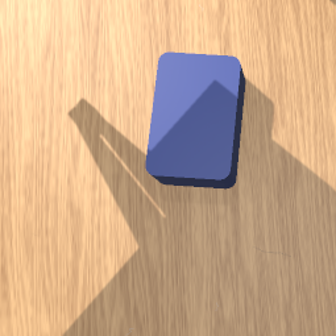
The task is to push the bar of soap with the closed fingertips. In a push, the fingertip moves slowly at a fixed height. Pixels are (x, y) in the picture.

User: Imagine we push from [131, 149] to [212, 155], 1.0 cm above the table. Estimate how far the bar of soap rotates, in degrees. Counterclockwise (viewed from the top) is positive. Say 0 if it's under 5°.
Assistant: 42
